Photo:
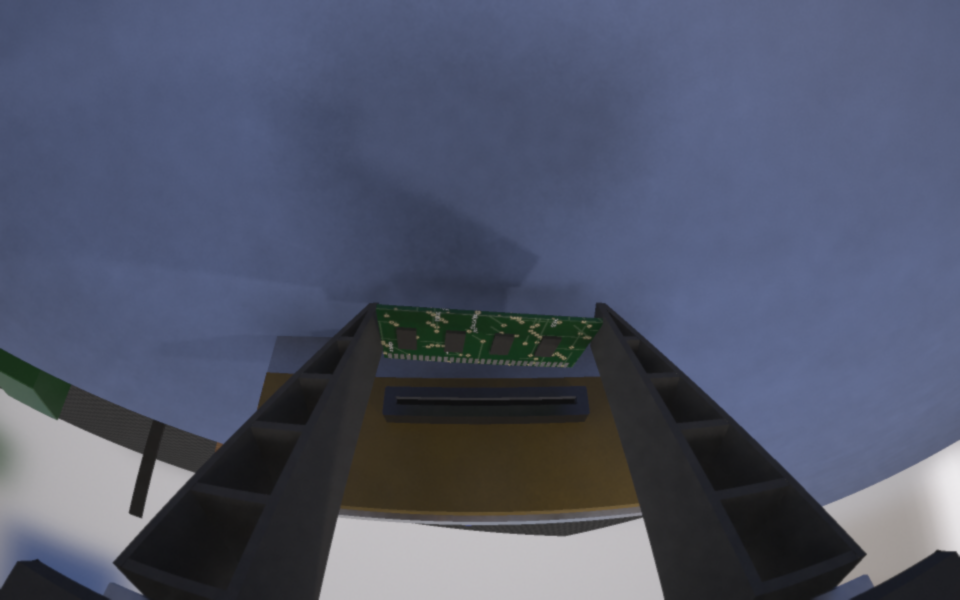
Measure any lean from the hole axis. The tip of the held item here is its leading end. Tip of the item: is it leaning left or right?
Left.
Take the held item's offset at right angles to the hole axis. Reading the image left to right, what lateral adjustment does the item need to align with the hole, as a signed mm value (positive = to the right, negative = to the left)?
+2.3 mm
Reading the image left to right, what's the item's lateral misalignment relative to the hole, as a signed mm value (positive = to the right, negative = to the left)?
-2.3 mm
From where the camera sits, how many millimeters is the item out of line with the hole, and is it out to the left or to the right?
2.3 mm, to the left
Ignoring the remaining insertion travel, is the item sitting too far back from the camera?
Yes.
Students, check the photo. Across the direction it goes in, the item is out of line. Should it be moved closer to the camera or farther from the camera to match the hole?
Closer
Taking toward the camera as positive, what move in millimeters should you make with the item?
7.6 mm
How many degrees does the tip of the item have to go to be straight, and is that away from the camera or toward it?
6°, toward the camera
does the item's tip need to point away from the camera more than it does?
no
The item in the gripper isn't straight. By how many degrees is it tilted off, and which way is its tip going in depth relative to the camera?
6°, tip away from the camera
